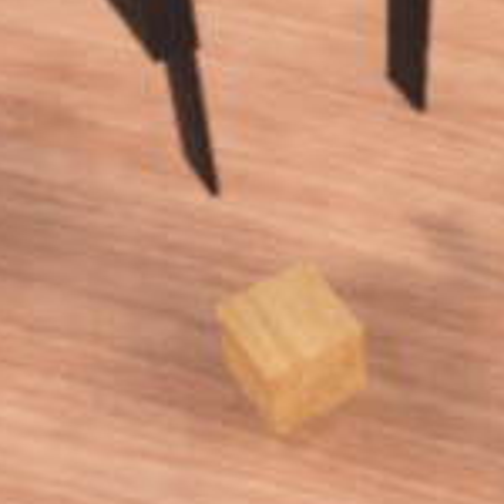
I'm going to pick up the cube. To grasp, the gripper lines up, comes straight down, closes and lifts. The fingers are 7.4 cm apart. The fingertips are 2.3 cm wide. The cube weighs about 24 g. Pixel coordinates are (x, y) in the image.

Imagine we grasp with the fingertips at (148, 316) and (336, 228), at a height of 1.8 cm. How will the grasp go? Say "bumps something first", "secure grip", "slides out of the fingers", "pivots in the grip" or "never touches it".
never touches it
